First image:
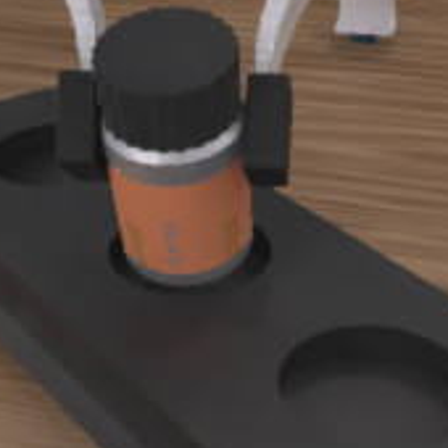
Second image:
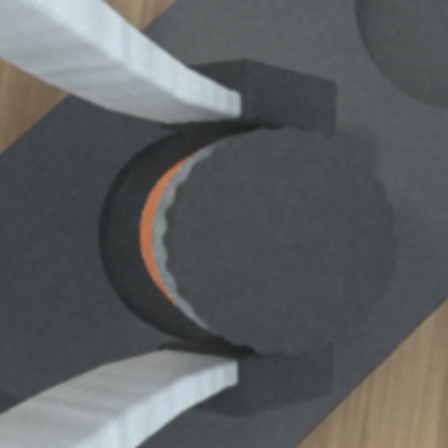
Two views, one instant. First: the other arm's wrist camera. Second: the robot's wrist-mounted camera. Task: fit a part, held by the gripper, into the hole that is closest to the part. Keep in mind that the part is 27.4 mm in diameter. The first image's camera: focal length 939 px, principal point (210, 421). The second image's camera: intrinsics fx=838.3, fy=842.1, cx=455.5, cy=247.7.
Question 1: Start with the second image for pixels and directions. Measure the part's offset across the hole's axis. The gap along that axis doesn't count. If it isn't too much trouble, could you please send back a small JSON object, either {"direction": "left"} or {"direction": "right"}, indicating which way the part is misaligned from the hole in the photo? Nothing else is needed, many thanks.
{"direction": "right"}
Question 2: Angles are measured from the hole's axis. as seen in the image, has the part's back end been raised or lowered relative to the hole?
it's been lowered.
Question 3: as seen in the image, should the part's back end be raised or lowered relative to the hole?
it should be raised.
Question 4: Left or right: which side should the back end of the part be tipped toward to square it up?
Left
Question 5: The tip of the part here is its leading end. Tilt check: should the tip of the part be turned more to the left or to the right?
right
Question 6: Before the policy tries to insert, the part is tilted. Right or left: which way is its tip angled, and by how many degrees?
Left, 14 degrees
